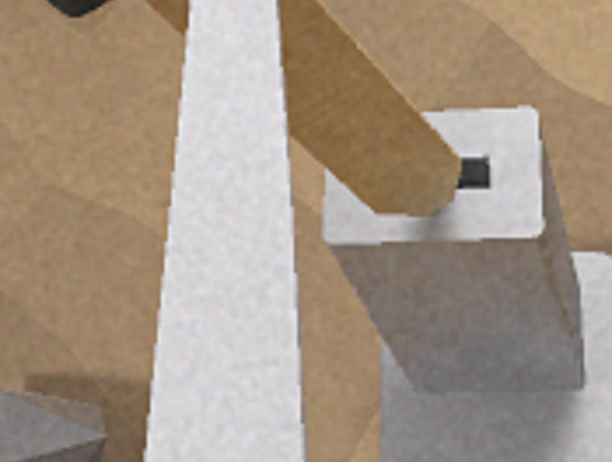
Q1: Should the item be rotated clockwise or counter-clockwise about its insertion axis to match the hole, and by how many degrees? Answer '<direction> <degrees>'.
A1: clockwise 25
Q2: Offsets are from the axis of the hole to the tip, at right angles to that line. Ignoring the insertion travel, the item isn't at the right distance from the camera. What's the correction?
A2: Move it farther from the camera.
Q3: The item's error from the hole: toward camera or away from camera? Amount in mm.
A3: Toward camera, 4.5 mm.
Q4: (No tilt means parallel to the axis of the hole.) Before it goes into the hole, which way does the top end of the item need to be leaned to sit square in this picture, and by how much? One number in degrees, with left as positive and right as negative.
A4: -10°
